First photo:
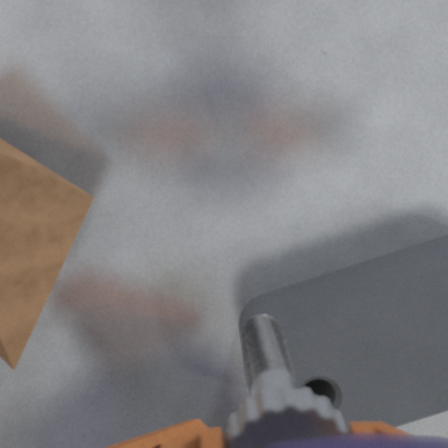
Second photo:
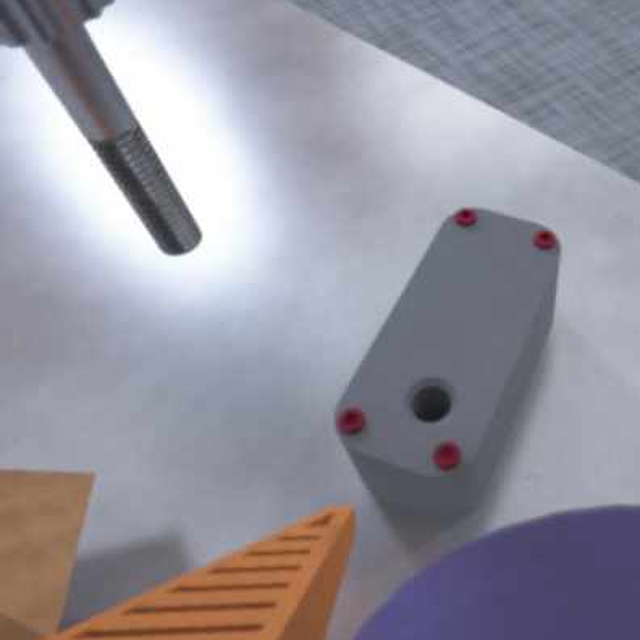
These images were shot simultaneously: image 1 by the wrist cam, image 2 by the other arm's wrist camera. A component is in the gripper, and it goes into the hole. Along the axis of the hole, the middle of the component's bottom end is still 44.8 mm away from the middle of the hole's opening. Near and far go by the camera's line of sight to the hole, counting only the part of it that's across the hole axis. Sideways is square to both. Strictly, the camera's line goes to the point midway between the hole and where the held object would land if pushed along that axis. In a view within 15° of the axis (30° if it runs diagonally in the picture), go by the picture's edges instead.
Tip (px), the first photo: (262, 332)
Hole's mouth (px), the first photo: (318, 398)
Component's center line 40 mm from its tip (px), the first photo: (282, 433)
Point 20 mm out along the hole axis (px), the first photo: (330, 437)
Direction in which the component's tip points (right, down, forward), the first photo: [-0.04, -0.20, 0.98]
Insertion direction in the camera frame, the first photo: [-0.03, -0.20, 0.98]
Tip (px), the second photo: (181, 241)
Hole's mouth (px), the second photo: (430, 401)
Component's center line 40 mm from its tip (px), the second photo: (49, 29)
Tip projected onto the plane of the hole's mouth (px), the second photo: (261, 367)
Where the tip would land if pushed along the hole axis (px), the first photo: (248, 262)
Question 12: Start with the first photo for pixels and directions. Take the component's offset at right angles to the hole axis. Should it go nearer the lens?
No
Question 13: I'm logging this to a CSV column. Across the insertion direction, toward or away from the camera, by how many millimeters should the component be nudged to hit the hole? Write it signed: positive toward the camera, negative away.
-40
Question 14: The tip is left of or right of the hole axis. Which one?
Left
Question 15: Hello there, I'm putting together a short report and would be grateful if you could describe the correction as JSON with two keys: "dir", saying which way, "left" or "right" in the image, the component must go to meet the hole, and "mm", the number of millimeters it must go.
{"dir": "right", "mm": 9}
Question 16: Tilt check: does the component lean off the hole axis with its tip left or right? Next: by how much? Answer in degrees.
Left, 0.3°
